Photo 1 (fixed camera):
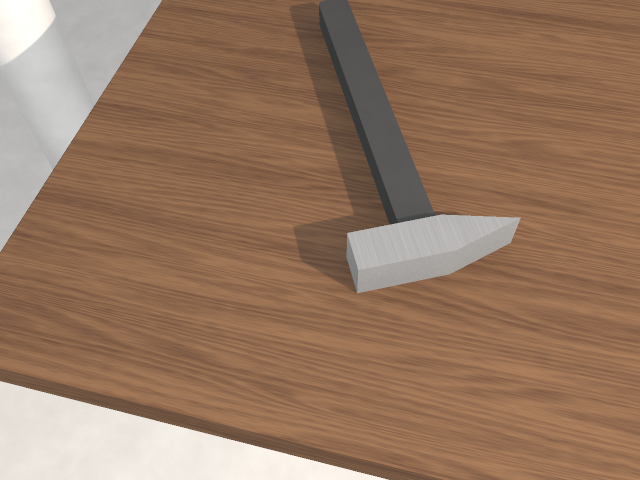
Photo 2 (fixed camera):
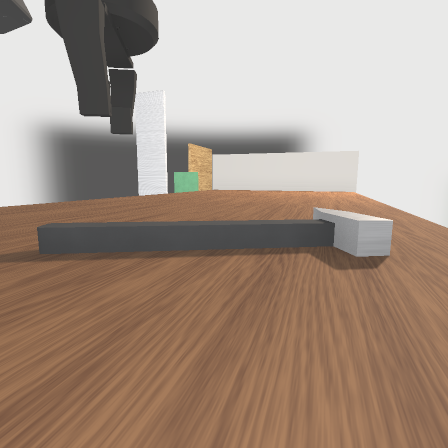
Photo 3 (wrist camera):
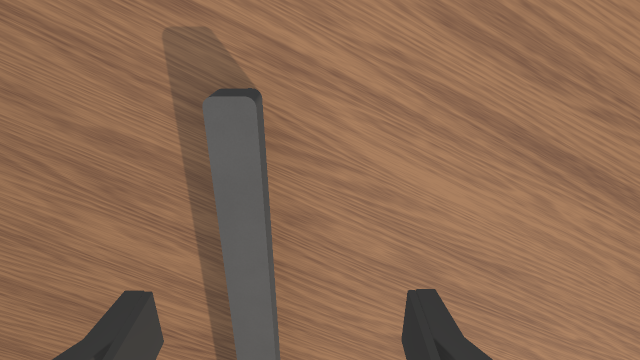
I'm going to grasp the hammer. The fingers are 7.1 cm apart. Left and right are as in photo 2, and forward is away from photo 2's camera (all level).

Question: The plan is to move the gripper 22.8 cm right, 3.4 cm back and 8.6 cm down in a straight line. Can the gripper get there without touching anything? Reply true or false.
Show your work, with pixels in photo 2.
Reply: Path of the gripper's tip: [111, 126] to [397, 235]
Height above the table: 9.9 cm to 1.3 cm
After 20.8 cm, a finger hits the hammer at [338, 212].
Answer: false
